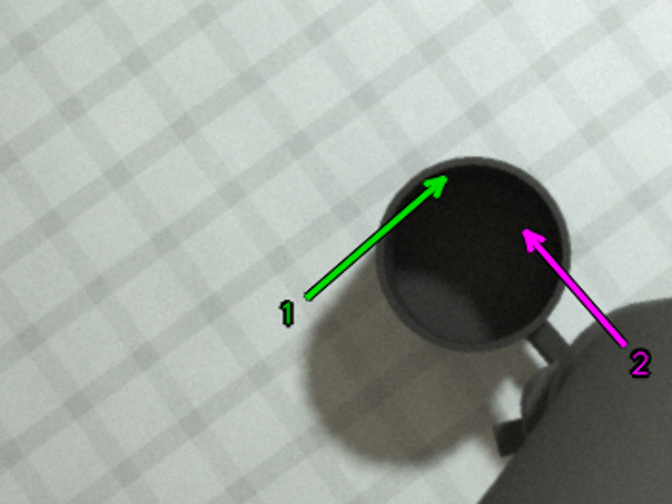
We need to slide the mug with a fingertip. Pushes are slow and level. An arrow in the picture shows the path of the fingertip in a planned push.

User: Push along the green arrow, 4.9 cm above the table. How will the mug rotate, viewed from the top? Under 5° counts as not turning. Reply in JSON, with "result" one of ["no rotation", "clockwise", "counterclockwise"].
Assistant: {"result": "clockwise"}
